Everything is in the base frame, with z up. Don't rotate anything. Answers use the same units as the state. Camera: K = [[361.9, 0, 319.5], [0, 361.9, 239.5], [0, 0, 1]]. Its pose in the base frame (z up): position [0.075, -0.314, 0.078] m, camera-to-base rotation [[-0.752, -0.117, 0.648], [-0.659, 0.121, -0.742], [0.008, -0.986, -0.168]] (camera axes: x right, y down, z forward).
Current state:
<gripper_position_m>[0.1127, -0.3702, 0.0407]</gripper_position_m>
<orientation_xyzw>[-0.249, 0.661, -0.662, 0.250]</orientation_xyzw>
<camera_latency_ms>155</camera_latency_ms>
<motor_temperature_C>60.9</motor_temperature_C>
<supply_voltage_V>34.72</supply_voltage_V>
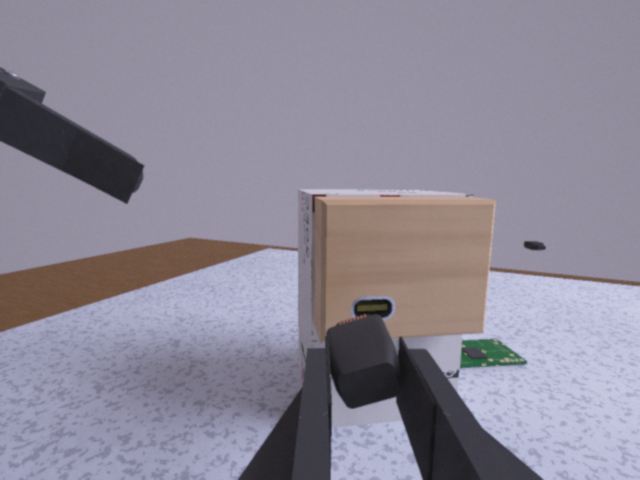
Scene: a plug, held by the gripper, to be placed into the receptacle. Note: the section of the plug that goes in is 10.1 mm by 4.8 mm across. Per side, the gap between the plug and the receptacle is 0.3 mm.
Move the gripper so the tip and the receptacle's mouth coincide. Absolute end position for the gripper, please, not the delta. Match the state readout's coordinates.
[0.1142, -0.3805, 0.0420]
